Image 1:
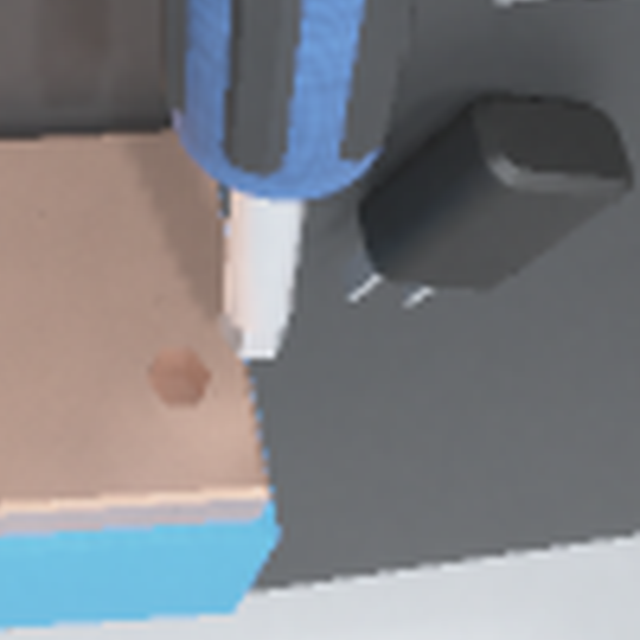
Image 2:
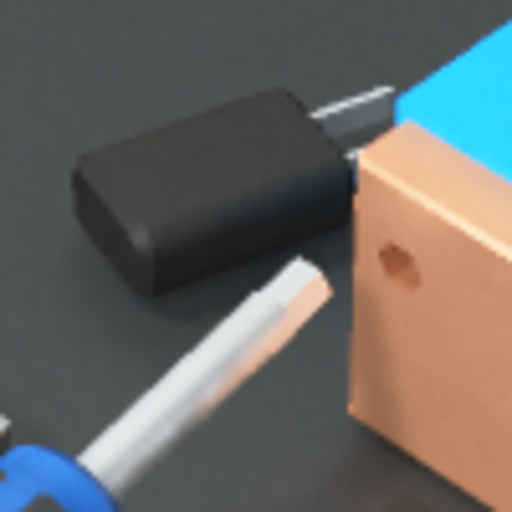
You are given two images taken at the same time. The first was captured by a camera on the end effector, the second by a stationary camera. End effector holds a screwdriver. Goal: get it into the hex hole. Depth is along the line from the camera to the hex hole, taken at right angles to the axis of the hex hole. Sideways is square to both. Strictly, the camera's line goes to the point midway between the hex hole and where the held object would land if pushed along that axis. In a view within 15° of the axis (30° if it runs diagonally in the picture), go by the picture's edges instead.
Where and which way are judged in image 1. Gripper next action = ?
Tilt the screwdriver's tail end 6 deg to the right and 2 deg toward the viewer, pivoting on its leading end. Twist it 3 deg anticlockwise, as seen from its tail end. Shift the screwdriver 7.9 mm to the left and 6.5 mm toward the viewer. Then guide it straight in.
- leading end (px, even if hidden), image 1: (253, 333)
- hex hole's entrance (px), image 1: (178, 376)
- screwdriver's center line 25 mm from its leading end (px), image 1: (261, 251)
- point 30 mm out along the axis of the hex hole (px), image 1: (202, 299)
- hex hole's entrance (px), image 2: (400, 268)
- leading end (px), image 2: (311, 279)
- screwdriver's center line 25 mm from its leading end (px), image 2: (213, 371)
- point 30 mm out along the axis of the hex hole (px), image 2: (272, 360)
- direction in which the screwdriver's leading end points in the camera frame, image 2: [0.59, -0.59, 0.55]
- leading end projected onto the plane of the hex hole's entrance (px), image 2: (354, 248)
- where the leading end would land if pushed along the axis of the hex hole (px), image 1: (243, 359)
